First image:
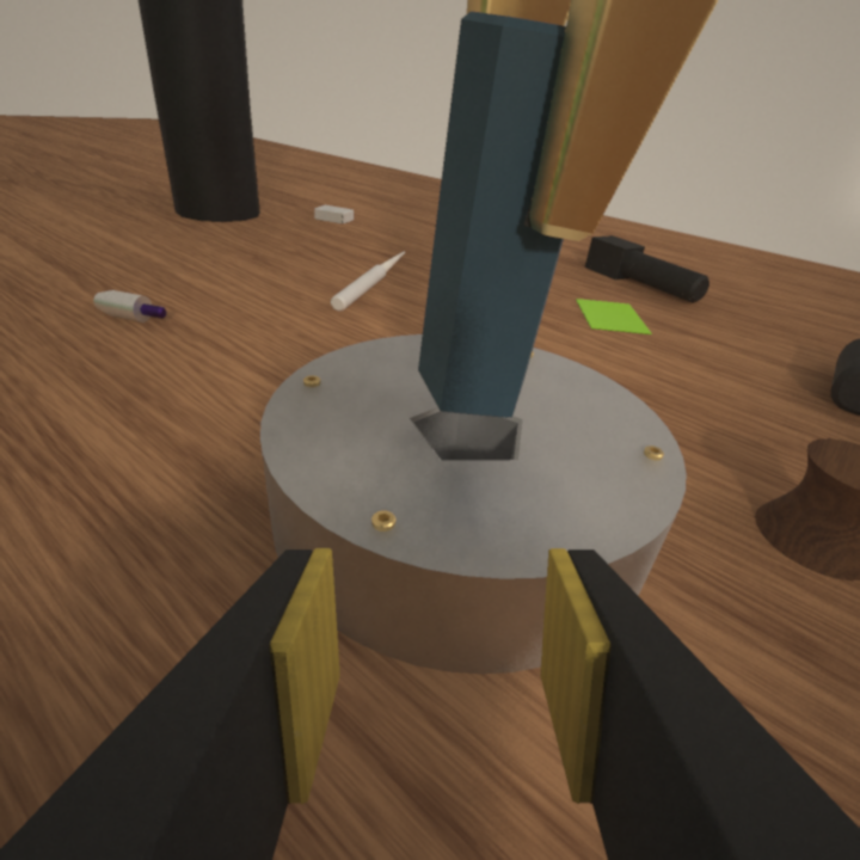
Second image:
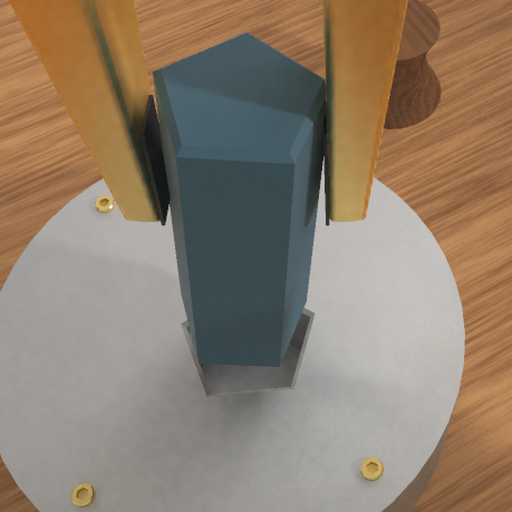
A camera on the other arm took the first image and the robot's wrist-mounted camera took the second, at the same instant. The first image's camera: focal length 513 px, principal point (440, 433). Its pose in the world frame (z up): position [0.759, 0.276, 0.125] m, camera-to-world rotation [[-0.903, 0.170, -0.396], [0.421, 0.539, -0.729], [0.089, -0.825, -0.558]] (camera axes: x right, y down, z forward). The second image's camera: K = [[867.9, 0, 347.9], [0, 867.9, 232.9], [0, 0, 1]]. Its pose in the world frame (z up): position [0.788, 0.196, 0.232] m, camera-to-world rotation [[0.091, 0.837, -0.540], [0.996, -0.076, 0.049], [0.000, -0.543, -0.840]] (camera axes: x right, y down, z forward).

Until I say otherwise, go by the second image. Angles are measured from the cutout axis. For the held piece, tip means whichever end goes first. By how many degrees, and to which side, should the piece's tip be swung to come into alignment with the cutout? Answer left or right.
6 degrees, right
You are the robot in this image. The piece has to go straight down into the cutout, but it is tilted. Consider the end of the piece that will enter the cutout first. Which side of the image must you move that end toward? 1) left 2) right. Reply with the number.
2
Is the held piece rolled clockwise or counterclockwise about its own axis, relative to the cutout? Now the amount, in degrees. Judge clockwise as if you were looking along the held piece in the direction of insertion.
clockwise, 5°
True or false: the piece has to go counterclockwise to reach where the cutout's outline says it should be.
True.
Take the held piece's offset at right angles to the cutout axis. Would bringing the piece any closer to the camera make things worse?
Yes
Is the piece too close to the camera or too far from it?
Too close
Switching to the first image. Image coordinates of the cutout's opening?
(470, 429)
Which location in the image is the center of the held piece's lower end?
(471, 389)
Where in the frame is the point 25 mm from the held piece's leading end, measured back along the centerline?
(491, 295)
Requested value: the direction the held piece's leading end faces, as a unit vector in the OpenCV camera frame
[-0.13, 0.77, 0.63]
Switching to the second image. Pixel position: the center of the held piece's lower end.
(243, 318)
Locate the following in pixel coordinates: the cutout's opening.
(248, 338)
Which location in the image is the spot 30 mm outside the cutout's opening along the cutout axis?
(234, 272)
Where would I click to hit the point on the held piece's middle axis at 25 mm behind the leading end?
(242, 258)
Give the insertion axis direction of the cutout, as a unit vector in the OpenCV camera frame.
[0.00, 0.54, 0.84]
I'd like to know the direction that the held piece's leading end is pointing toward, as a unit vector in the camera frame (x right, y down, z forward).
[-0.10, 0.55, 0.83]
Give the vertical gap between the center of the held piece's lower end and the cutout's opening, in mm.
12 mm
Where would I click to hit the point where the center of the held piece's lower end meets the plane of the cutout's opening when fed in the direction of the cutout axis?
(248, 342)
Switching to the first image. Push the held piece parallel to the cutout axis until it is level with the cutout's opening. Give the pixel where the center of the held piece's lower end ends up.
(466, 429)
